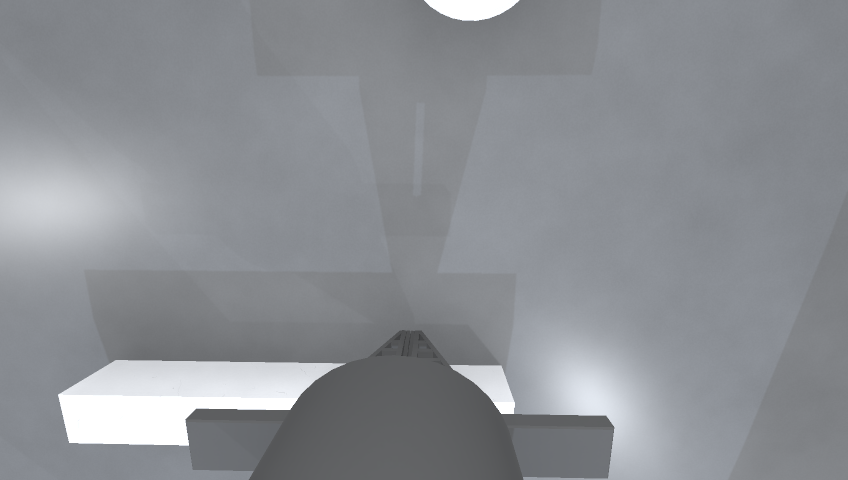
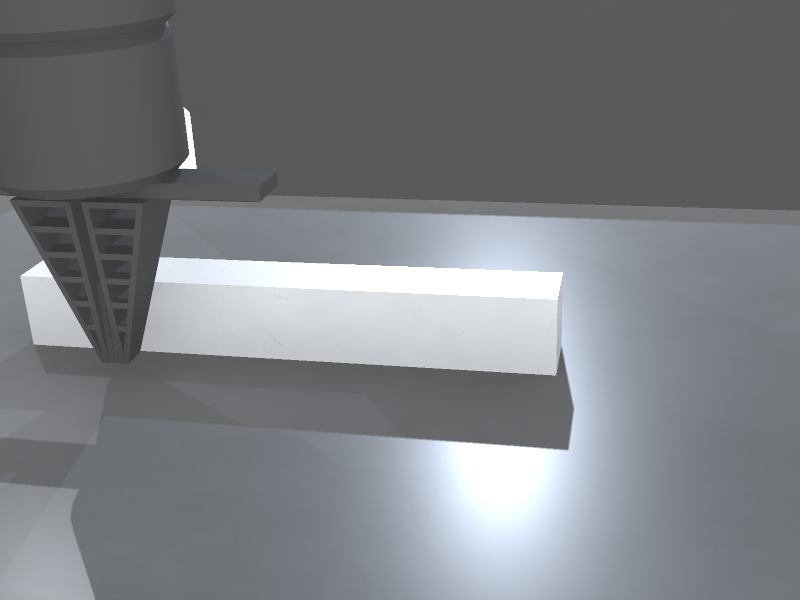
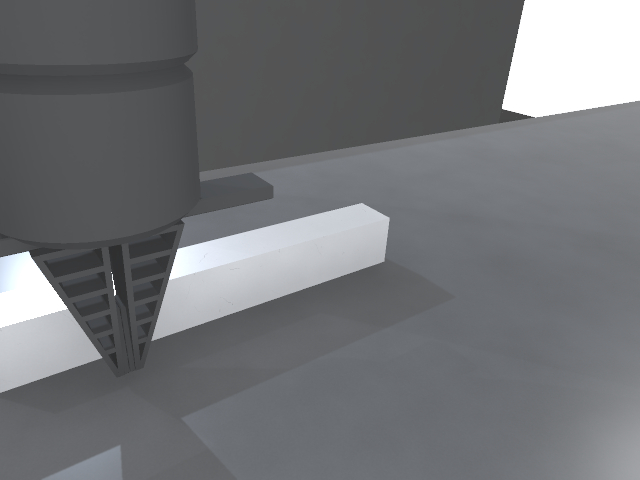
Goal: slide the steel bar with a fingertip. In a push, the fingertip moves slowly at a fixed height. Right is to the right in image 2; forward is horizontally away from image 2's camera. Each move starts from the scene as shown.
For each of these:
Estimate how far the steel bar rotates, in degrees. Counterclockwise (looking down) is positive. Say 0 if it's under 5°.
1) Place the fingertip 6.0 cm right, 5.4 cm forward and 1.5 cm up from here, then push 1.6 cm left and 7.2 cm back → 28
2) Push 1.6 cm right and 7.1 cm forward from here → -32
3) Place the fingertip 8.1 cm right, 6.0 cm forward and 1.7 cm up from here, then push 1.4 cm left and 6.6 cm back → -20
